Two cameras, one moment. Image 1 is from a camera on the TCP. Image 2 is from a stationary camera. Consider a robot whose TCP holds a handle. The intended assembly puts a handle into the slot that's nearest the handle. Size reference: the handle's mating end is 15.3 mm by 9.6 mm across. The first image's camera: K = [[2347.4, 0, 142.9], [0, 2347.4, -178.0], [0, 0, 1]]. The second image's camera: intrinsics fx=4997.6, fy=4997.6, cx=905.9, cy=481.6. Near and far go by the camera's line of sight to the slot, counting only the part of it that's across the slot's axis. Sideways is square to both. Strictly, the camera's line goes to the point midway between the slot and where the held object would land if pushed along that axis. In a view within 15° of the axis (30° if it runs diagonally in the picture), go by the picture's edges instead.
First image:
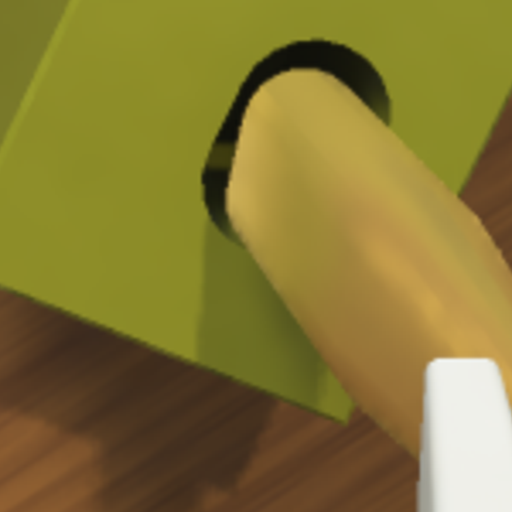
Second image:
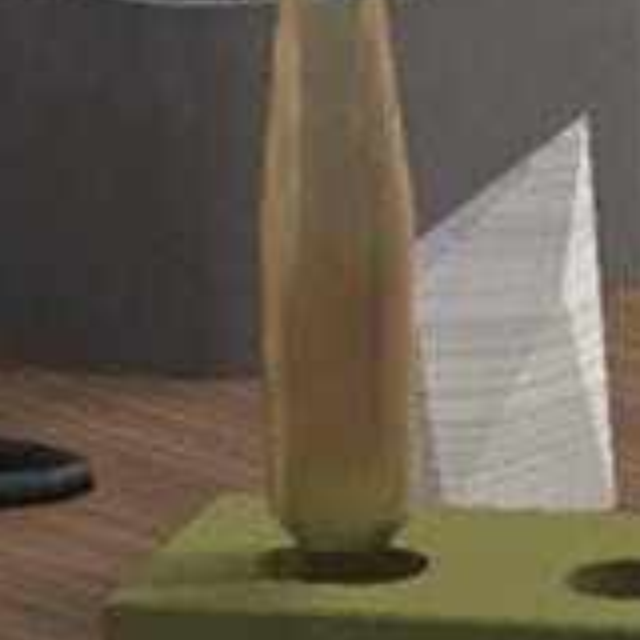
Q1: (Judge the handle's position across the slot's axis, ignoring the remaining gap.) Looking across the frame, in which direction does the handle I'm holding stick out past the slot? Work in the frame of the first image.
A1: To the left.

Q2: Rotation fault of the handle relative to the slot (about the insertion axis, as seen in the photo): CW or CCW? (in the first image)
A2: CCW

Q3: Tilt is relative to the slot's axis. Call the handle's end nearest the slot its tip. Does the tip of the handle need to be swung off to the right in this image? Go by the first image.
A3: Yes.

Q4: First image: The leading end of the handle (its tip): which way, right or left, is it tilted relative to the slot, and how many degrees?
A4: Left, 4°

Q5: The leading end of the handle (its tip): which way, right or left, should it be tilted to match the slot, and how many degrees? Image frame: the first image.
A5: Right, 4°

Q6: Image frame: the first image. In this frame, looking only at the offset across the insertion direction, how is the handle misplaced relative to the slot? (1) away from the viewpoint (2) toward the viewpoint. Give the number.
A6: 2
